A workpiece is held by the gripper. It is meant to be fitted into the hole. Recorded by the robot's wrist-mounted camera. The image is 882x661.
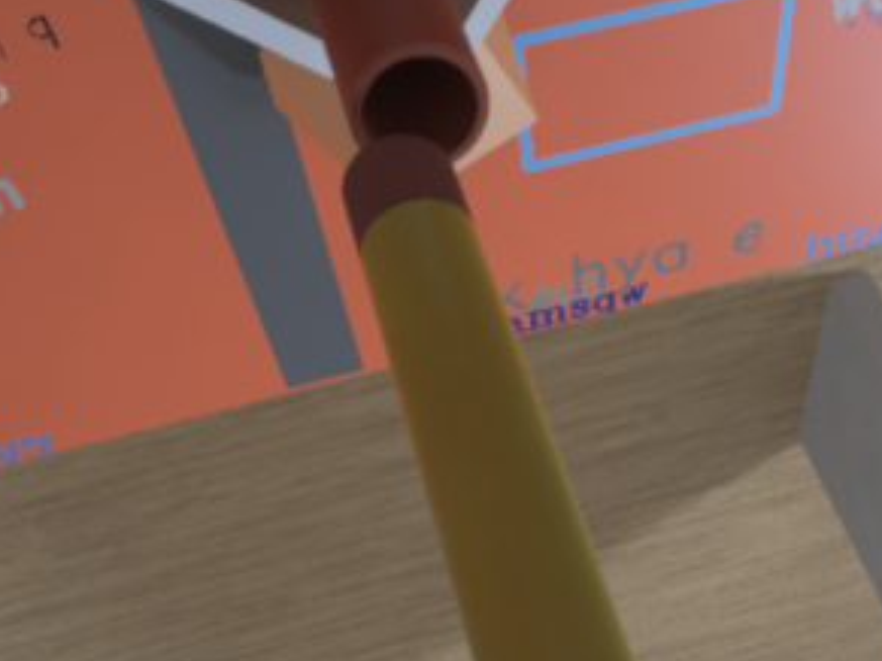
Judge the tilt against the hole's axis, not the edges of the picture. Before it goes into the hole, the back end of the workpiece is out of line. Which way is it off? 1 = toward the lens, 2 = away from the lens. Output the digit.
1
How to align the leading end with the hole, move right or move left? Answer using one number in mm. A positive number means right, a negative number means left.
6.2
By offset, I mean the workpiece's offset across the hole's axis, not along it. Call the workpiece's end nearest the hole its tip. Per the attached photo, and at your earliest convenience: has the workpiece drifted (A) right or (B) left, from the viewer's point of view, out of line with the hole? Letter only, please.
B
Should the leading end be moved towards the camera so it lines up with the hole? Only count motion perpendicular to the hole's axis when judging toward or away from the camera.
yes
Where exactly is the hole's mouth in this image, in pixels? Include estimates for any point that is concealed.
[420, 113]
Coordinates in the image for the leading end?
[398, 183]
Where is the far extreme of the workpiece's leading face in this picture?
[413, 224]
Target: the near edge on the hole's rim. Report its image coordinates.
[402, 59]
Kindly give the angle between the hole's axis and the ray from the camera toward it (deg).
36
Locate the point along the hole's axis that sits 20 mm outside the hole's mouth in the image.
[454, 206]
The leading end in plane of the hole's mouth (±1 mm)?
no
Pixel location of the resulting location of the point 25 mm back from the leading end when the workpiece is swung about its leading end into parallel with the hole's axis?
[440, 307]
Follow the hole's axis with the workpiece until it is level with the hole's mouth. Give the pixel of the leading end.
[386, 148]
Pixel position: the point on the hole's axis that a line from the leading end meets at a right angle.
[433, 148]
